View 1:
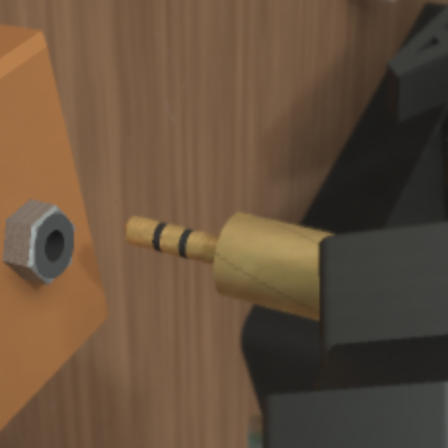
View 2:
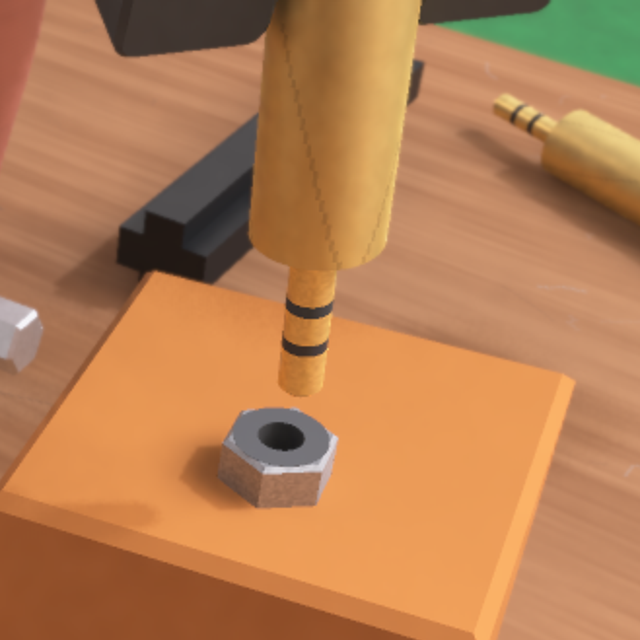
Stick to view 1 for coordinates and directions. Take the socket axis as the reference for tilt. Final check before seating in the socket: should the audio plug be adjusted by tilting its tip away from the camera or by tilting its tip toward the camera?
It should be adjusted by tilting its tip 3° away from the camera.
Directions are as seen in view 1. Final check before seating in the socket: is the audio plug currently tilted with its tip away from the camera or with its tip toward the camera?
It is tilted with its tip 3° toward the camera.
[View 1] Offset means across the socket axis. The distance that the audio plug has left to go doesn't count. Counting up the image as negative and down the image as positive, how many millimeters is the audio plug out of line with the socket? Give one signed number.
-3.9 mm
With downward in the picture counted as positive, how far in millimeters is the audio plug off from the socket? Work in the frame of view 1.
-3.9 mm
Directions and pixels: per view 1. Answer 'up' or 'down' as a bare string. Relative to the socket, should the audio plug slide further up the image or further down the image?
down
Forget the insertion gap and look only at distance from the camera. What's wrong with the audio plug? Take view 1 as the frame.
Too far from the camera.
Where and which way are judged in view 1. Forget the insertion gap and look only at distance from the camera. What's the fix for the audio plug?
Move it toward the camera.
